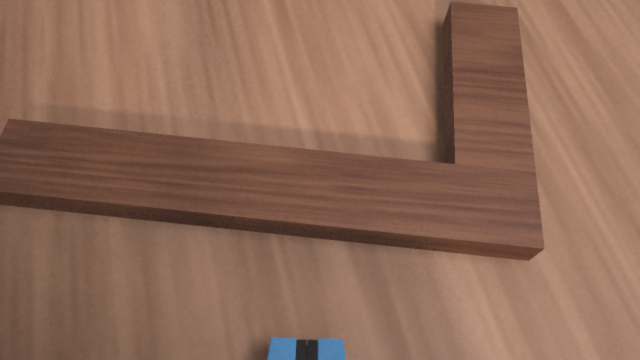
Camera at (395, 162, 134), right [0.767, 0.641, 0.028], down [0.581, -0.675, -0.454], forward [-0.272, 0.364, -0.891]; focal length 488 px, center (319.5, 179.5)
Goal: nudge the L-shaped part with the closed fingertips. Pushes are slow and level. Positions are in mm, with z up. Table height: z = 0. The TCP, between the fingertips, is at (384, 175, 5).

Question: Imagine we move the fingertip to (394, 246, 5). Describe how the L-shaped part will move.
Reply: It slides, and turns counterclockwise by about 15° (seen from above).

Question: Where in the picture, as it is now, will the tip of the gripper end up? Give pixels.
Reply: (488, 184)
